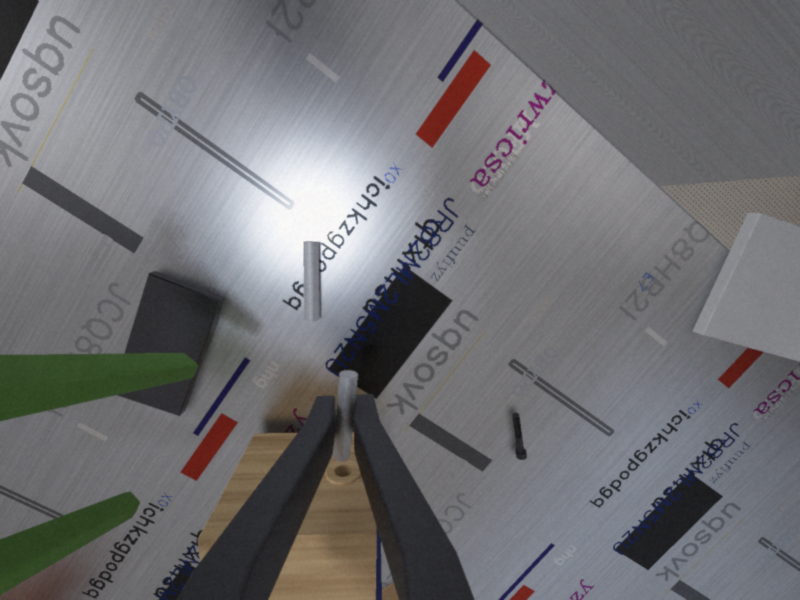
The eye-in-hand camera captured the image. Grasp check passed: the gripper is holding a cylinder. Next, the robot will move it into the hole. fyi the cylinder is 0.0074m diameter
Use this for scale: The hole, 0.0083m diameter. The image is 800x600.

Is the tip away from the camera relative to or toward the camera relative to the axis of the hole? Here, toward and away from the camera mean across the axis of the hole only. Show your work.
Tip at x=341, y=456, hole at x=343, y=470
Gap along the axis ≈ 9.4 mm
Pushed straight in, it lands at x=341, y=474
Its miss has a component of 4.1 px toward the camera
Scale that way ≈ 1.51 px/mm
Offset = 4.1 / 1.51 = 2.7 mm
=> Toward

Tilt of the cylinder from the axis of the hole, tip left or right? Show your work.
Tip at x=341, y=456
30 mm back along its center line: x=347, y=392
If it were straight, that would be at x=340, y=392
The difference has a component of 6.1 px right
At about 2.43 px/mm, that's 6.1 / 2.43 = 2.5 mm
Its rear end leans asin(2.5 / 30) = 5° that way, so its tip points left
=> Left

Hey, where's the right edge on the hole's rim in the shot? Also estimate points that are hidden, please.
x=352, y=469

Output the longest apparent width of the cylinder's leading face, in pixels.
17

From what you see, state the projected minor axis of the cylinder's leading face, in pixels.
11

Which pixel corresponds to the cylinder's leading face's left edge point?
x=332, y=456

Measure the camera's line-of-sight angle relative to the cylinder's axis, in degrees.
54

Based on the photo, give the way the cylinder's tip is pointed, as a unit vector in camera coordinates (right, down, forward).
[-0.11, 0.97, 0.22]

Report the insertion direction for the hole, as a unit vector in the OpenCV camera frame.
[-0.03, 0.97, 0.23]
